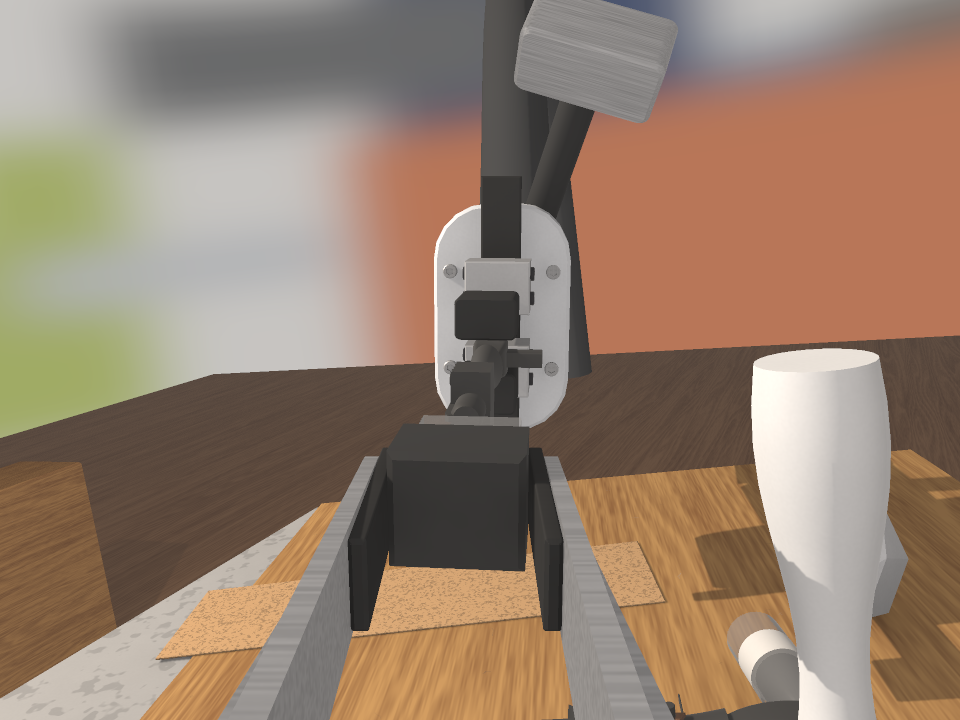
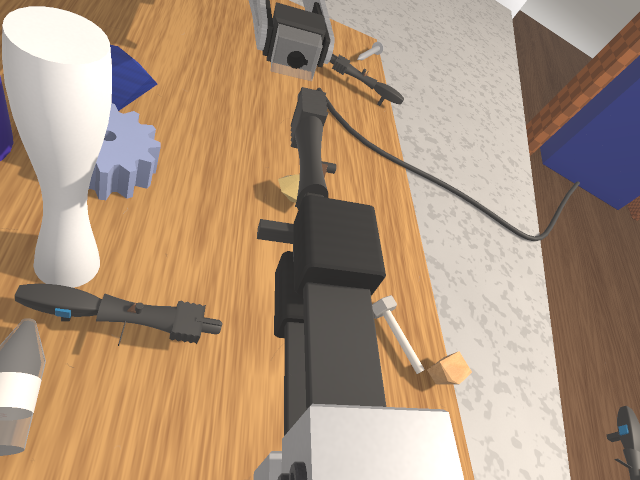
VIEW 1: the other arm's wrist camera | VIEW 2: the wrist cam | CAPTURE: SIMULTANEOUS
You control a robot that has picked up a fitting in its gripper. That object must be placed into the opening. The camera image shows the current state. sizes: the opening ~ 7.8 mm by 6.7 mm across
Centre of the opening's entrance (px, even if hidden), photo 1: (472, 456)
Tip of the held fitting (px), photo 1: (466, 419)
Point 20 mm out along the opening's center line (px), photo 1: (483, 421)
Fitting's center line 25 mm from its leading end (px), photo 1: (478, 389)
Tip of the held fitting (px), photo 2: (307, 95)
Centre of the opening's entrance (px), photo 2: (296, 60)
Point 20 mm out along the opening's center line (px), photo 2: (297, 90)
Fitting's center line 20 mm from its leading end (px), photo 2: (308, 132)
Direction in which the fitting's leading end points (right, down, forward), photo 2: [-0.05, -0.78, 0.62]
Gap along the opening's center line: 21 mm
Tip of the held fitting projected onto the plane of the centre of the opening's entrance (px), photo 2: (305, 62)
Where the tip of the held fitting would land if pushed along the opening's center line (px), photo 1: (452, 455)
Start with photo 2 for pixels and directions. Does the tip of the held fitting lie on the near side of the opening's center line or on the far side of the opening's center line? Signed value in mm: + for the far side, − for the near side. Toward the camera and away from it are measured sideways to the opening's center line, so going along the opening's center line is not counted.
1
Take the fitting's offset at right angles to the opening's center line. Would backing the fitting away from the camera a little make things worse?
Yes
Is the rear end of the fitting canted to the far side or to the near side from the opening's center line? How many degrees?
1° to the far side
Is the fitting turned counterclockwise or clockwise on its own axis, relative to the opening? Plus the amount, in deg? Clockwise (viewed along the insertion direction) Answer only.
0°
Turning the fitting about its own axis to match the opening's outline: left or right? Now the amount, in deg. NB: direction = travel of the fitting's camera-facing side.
0°
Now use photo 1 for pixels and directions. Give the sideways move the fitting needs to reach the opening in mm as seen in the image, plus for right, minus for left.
+3 mm
